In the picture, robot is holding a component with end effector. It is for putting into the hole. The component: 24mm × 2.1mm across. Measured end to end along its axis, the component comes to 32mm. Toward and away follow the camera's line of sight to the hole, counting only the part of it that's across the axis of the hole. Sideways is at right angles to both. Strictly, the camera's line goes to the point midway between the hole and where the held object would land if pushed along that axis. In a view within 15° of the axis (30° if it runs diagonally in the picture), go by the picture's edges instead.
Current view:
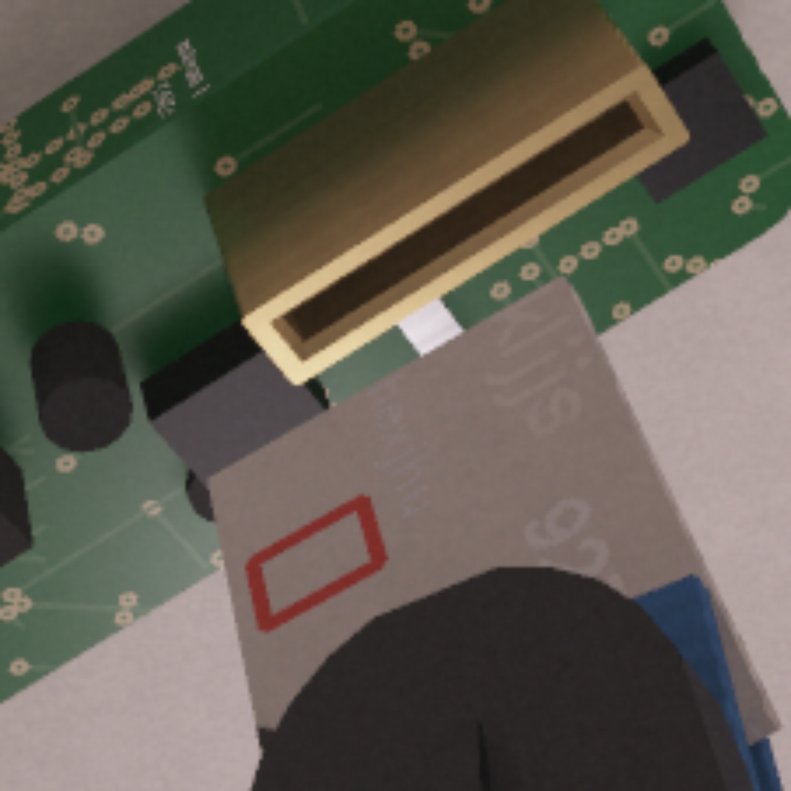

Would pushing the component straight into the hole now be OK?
Not yet. Swing the component's tail end 3 degrees right, pivoting on its leading end. Move the component 7.9 mm right and 2.6 mm closer to the camera. Then push it straight in.
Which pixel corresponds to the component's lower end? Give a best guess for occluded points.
x=390, y=387
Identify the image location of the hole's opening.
x=465, y=229
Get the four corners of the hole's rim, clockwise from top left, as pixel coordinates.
x=285, y=323, x=630, y=105, x=649, y=134, x=306, y=349
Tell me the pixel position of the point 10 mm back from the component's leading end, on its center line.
x=428, y=505
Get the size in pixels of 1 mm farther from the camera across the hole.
13.4
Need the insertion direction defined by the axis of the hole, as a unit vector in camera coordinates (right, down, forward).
[-0.17, -0.47, 0.86]
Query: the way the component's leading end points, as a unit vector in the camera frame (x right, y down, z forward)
[-0.13, -0.50, 0.86]
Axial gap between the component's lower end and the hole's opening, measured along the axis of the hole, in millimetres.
7.3 mm
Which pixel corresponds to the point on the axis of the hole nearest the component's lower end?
x=501, y=299
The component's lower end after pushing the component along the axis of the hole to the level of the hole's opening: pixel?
x=360, y=314
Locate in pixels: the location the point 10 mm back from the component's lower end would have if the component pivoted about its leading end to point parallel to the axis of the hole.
x=436, y=500
